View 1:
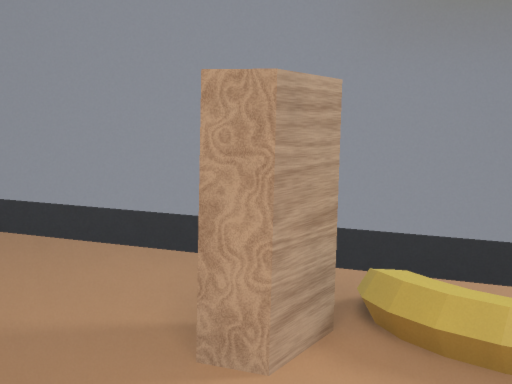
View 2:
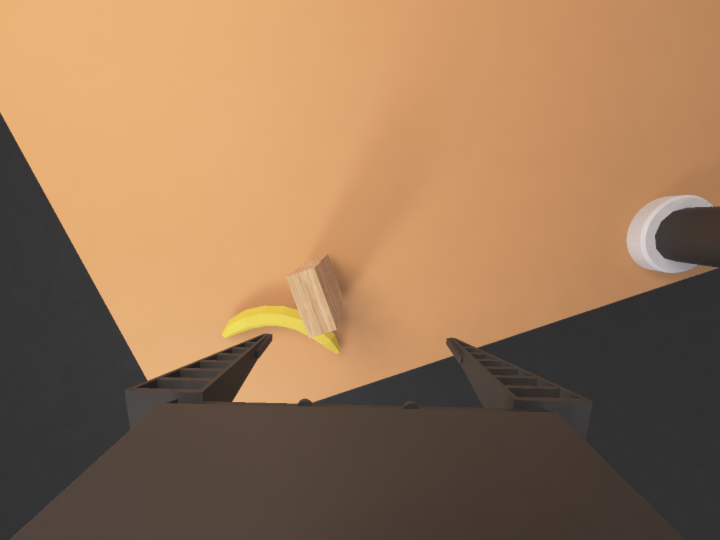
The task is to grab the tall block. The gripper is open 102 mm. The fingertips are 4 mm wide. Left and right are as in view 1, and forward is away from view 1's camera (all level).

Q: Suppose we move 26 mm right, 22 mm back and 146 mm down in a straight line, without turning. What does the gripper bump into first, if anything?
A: Nothing
